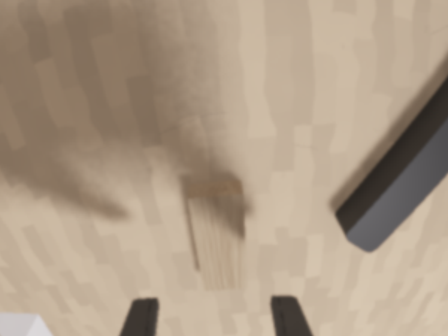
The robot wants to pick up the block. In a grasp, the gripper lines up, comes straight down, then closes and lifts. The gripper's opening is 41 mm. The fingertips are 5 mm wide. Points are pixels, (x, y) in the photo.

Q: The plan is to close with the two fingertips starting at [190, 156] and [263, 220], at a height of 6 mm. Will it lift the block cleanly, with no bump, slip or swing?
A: No
